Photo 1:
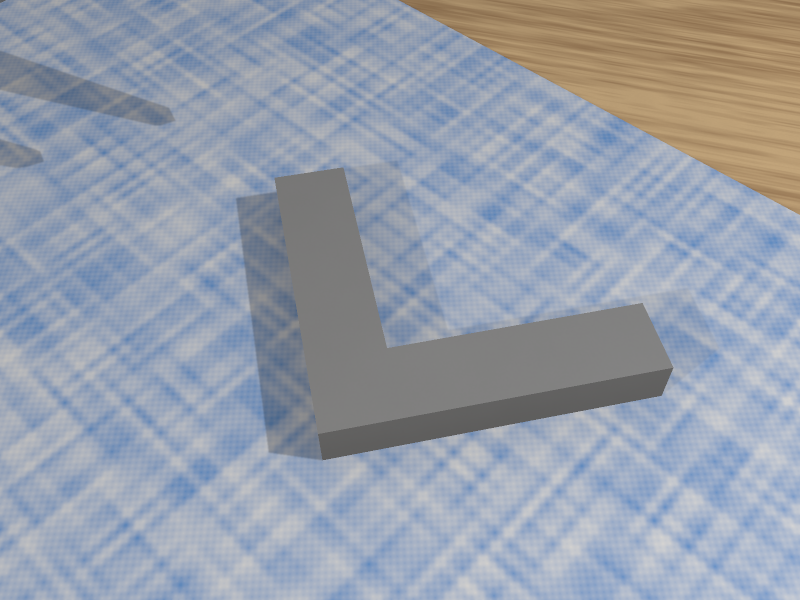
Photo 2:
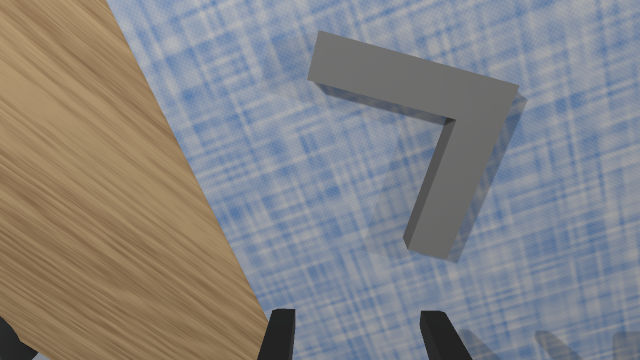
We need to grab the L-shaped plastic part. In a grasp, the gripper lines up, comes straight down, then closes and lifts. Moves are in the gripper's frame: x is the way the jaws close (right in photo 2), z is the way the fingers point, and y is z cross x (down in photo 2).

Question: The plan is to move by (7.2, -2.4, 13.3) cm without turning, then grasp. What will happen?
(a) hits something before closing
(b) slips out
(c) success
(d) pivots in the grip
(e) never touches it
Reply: c

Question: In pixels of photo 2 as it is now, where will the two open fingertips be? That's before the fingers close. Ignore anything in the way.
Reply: (430, 139) and (493, 140)

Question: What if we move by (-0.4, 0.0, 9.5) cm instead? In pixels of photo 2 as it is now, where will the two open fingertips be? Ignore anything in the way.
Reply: (302, 198) and (373, 199)

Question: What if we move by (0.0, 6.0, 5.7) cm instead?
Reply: (306, 340) and (383, 341)

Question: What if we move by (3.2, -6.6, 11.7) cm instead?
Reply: (369, 69) and (441, 69)
